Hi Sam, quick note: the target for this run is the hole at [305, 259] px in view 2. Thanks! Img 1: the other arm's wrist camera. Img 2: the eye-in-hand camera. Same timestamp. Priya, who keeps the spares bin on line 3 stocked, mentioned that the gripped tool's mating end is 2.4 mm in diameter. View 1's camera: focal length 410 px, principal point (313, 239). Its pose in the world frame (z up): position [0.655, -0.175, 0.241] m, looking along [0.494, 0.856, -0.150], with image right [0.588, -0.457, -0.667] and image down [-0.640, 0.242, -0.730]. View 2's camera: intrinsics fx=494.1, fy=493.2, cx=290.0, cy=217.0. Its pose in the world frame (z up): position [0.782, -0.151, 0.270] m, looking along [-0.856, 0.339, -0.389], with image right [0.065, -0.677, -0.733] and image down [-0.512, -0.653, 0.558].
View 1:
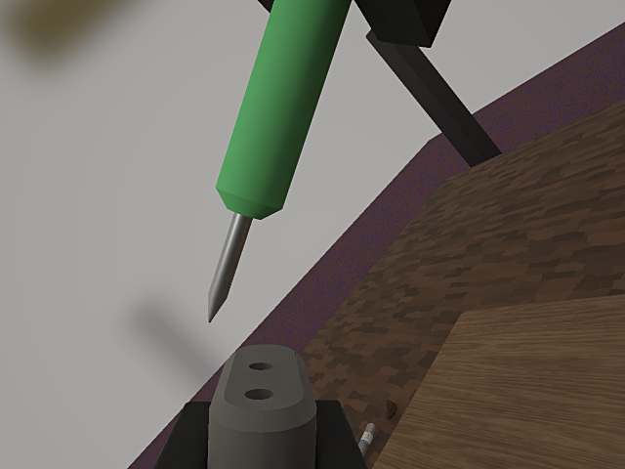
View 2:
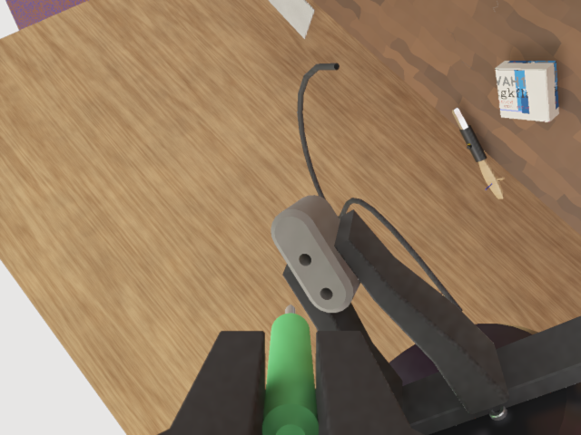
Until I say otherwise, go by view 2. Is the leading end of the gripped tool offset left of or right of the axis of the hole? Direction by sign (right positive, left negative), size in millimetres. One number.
-1.5
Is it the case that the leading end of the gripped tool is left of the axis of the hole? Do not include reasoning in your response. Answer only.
Yes
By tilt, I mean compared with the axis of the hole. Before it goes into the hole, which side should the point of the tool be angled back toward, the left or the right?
It should be angled back toward the right.
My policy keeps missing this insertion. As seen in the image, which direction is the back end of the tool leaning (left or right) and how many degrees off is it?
Right, 17.6 degrees
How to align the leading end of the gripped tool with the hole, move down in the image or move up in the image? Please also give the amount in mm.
Up, 9.5 mm
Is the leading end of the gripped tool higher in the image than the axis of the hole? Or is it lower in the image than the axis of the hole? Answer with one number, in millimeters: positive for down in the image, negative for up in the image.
+9.5
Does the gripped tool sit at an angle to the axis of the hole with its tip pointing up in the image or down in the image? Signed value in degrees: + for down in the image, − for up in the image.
+3.2
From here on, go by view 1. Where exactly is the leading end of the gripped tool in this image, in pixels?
(209, 322)
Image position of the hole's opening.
(260, 366)
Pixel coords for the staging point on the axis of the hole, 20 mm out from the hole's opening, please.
(265, 226)
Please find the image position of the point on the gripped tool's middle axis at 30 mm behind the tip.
(285, 85)
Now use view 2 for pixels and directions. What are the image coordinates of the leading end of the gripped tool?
(290, 304)
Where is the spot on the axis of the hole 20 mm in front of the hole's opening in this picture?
(280, 287)
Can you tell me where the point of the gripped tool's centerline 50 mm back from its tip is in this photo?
(290, 424)
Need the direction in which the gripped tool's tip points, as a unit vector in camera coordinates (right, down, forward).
[0.00, -0.18, 0.98]
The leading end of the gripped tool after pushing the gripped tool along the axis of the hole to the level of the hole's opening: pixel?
(299, 293)
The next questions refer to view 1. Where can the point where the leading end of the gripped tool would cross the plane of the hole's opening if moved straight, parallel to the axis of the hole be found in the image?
(207, 384)
